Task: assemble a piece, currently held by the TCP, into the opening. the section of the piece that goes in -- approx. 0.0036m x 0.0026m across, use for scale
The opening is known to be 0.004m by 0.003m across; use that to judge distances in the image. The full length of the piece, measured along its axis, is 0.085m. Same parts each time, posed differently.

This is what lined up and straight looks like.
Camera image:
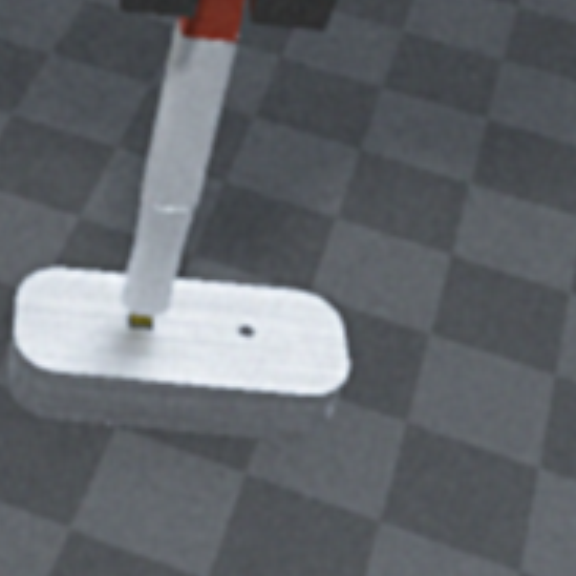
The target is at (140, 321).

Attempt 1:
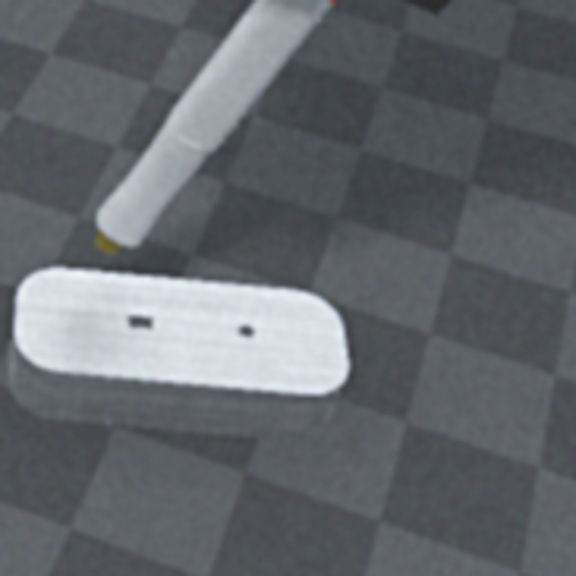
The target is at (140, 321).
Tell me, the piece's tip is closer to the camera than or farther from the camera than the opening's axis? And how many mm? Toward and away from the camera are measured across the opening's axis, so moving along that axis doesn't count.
6.3 mm farther

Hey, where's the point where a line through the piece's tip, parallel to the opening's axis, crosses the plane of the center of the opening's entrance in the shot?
(96, 283)

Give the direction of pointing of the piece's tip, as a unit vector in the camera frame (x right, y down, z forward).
[-0.43, 0.59, 0.68]

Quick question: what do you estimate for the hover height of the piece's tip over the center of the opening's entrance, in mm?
8.3

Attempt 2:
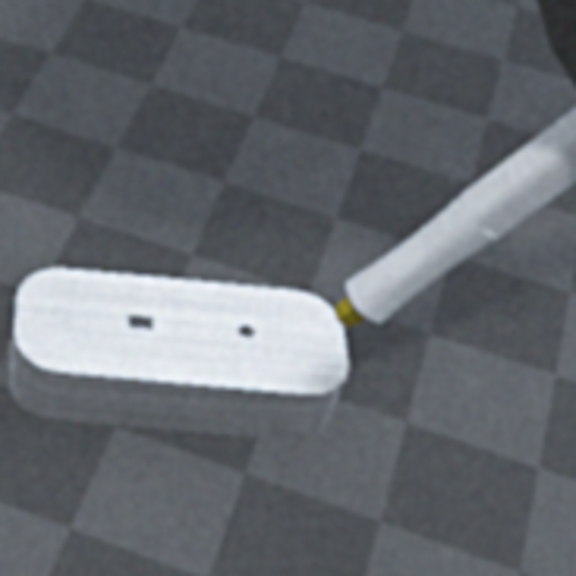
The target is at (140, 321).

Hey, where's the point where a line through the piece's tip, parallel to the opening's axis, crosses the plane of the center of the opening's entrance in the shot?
(330, 346)

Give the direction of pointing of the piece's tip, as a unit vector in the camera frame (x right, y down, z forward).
[-0.61, 0.55, 0.57]

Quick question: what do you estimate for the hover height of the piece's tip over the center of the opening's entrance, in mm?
6.3

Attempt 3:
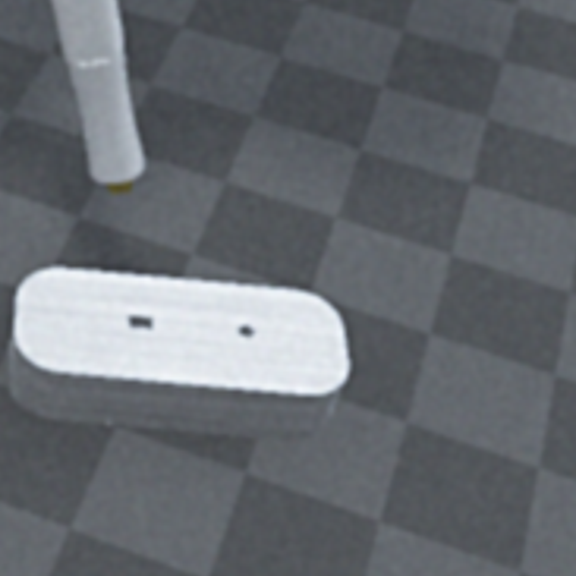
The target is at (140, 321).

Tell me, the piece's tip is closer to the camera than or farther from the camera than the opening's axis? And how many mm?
3.2 mm farther

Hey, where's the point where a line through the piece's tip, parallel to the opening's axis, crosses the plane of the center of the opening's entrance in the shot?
(100, 298)

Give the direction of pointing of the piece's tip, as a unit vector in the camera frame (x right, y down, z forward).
[0.21, 0.64, 0.74]

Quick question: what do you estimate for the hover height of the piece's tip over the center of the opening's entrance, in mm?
23.4

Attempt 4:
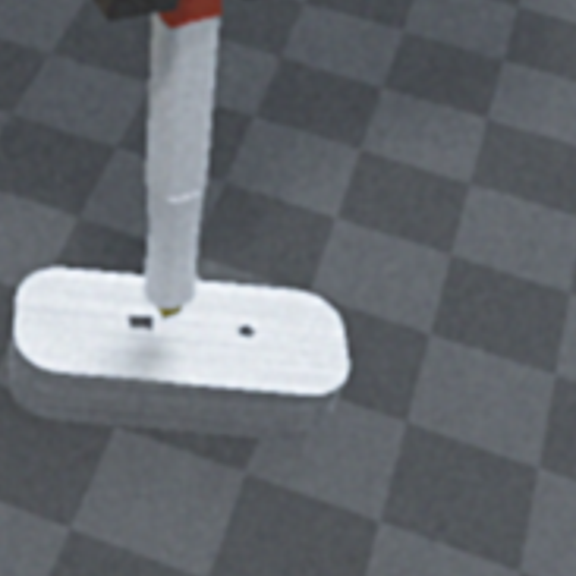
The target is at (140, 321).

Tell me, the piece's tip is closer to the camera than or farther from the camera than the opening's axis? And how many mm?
0.3 mm closer

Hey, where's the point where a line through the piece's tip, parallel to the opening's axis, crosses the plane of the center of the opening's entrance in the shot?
(164, 328)

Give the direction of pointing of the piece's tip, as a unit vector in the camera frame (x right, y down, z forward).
[0.05, 0.69, 0.72]

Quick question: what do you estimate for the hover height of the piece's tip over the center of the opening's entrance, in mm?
3.4
